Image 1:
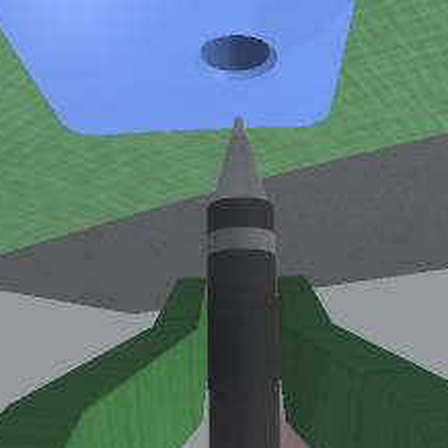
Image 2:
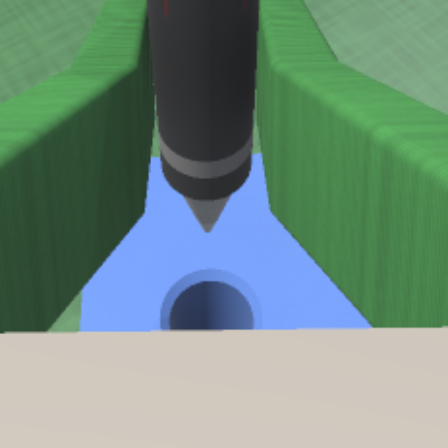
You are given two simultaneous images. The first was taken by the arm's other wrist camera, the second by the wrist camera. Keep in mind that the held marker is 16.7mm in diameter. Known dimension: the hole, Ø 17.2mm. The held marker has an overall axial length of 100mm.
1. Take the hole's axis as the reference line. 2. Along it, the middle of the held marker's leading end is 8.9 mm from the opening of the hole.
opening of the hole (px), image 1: [235, 59]
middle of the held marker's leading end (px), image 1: [238, 118]
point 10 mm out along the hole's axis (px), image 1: [236, 93]
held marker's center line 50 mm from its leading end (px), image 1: [242, 307]
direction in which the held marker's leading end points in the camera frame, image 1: [-0.02, -0.98, 0.19]
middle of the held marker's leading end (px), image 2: [207, 228]
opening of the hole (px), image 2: [211, 316]
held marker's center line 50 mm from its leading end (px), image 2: [204, 76]
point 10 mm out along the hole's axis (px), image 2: [211, 294]
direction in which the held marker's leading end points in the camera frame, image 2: [0.02, 0.67, 0.74]
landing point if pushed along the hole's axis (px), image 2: [207, 249]
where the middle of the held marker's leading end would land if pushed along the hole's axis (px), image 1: [237, 88]

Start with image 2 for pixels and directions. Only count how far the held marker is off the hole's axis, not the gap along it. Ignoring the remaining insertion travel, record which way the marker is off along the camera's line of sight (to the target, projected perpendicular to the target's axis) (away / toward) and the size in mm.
Away, 14.7 mm

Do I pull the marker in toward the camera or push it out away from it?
Pull it in toward the camera, 14.7 mm.

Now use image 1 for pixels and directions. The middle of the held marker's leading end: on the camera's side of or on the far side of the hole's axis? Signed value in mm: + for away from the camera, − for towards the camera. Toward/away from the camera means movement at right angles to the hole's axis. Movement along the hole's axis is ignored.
+14.7
